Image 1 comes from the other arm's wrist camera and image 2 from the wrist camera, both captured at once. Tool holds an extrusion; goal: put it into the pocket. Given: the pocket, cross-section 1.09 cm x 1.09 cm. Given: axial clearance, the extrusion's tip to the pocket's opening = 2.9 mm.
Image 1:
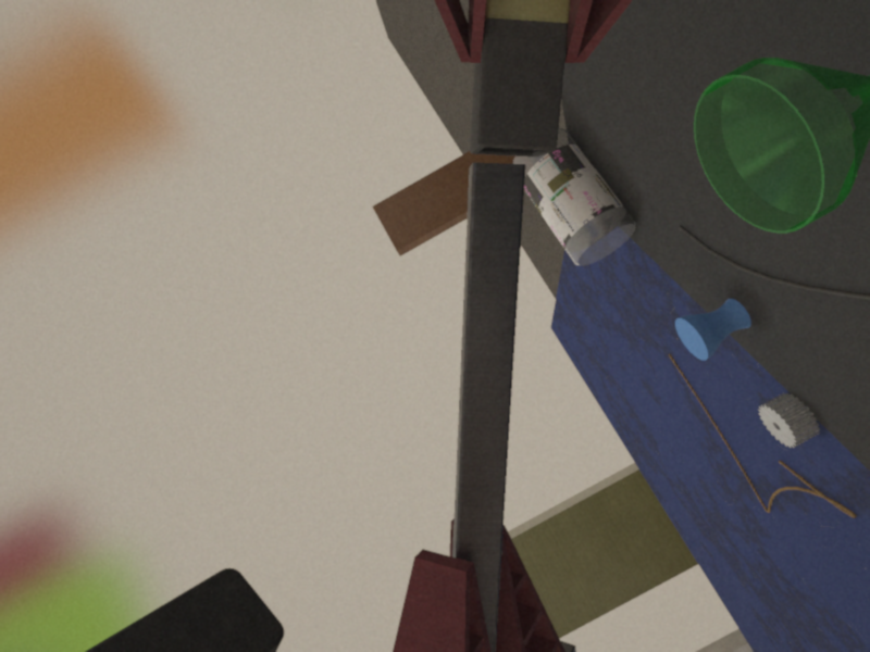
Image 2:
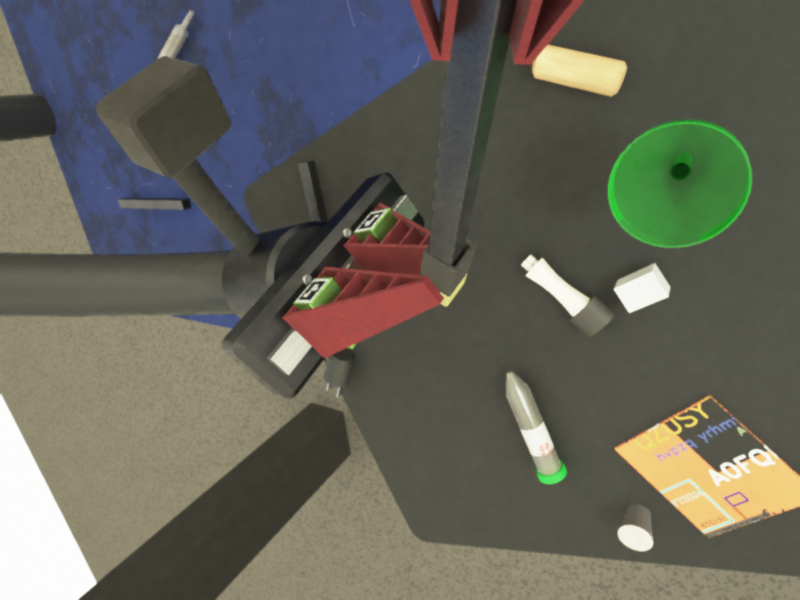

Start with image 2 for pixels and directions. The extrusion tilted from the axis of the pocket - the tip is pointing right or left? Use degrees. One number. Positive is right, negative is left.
2

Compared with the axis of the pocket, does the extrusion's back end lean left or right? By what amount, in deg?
2° left

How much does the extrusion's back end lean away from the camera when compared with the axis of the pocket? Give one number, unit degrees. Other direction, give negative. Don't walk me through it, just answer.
1

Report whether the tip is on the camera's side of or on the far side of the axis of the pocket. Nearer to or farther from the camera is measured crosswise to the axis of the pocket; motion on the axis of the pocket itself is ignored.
Camera's side

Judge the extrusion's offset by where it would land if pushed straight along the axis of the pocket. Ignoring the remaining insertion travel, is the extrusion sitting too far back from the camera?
No.

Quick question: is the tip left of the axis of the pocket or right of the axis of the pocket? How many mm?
1.2 mm left

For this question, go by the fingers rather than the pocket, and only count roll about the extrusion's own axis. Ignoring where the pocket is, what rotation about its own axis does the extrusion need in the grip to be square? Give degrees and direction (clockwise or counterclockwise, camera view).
32° counterclockwise

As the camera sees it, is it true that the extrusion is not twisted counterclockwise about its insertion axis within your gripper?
Yes
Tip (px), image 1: (496, 166)
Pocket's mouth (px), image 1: (510, 152)
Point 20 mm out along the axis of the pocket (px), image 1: (503, 254)
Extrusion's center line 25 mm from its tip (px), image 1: (489, 293)
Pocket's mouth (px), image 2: (450, 248)
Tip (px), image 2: (446, 248)
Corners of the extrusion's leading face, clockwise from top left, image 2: (441, 232), (465, 245), (451, 265), (427, 252)
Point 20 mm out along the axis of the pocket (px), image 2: (457, 216)
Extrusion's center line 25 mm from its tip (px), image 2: (453, 205)
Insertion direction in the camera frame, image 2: [-0.03, 0.42, 0.91]
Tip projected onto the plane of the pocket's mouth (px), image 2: (445, 252)
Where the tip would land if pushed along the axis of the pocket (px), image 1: (497, 151)

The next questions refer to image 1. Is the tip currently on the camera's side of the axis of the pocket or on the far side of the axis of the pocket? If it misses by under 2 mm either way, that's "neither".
neither

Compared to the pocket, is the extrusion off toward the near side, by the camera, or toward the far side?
Toward the near side, 0.6 mm.

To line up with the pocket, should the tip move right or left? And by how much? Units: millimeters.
2.6 mm right

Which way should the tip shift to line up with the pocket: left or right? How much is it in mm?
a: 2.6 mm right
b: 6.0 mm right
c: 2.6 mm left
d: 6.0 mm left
a
